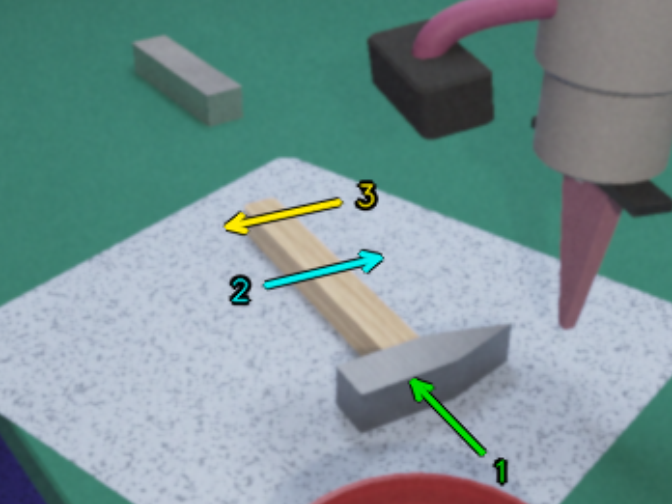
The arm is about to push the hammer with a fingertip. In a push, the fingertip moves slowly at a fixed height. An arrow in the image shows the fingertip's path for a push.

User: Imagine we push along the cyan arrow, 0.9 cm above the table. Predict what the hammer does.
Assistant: It slides, and turns clockwise by about 25° (seen from above).
